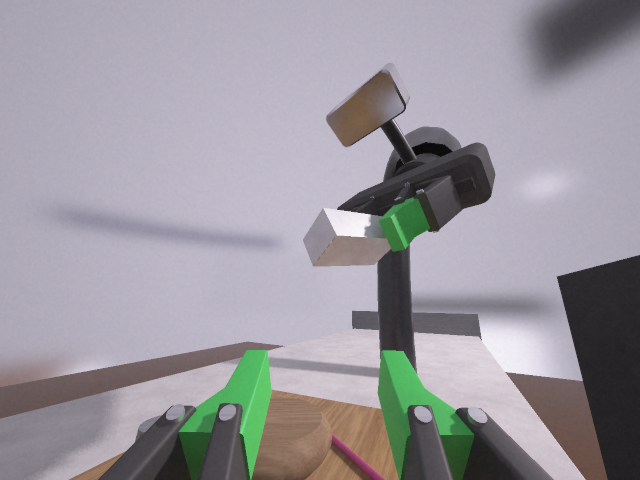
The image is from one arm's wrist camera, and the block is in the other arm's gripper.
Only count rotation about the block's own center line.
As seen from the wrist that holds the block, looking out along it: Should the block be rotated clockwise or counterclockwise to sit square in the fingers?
Counterclockwise

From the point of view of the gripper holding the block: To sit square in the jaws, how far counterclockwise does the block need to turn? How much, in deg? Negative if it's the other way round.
28

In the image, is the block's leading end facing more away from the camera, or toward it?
Toward

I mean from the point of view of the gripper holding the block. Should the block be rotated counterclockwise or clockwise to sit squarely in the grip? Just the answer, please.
Counterclockwise
